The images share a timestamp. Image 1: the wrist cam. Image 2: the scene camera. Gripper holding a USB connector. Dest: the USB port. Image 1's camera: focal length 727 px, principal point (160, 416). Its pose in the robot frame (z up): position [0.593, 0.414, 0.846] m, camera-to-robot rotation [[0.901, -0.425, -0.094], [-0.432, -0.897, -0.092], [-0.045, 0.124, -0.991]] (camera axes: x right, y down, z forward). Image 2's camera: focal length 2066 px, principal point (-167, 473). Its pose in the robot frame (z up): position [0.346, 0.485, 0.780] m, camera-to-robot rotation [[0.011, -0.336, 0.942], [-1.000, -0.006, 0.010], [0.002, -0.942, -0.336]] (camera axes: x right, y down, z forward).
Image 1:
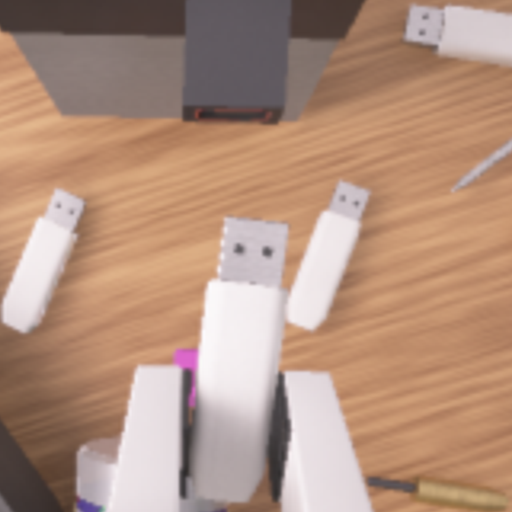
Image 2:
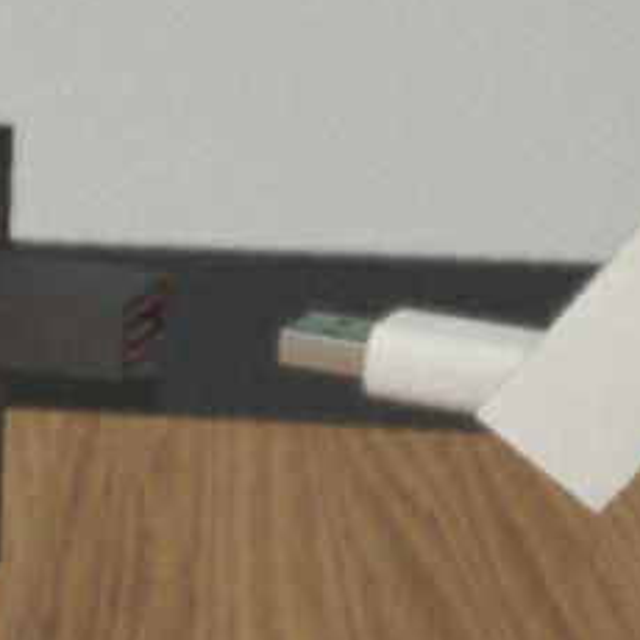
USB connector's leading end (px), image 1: (256, 220)
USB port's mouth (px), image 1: (232, 115)
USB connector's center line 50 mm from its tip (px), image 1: (223, 478)
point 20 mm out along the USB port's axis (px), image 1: (227, 225)
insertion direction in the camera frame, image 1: [0.03, -0.99, -0.13]
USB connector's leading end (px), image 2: (294, 336)
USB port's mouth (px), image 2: (145, 325)
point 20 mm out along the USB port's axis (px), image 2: (290, 345)
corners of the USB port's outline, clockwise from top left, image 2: (130, 318), (162, 297), (160, 332), (128, 354)
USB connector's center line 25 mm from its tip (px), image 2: (482, 368)
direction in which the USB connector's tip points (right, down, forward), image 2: [-0.84, -0.20, 0.50]
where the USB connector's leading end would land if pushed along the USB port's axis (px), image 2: (159, 318)
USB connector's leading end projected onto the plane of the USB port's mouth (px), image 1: (261, 116)
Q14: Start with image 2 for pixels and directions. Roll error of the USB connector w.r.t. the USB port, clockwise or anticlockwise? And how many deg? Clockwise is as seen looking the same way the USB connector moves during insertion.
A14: clockwise, 1°
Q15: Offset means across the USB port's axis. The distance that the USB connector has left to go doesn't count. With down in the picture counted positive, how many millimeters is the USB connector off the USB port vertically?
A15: -1.3 mm
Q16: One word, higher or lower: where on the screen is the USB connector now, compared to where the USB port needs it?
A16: higher
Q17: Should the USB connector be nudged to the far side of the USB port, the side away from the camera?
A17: No
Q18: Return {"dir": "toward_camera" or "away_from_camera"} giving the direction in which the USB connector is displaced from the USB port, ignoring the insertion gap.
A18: {"dir": "away_from_camera"}
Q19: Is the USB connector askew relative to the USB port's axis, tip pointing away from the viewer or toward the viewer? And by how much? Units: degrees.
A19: away, 4°
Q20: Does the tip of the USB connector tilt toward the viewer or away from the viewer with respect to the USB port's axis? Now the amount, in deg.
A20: away, 4°
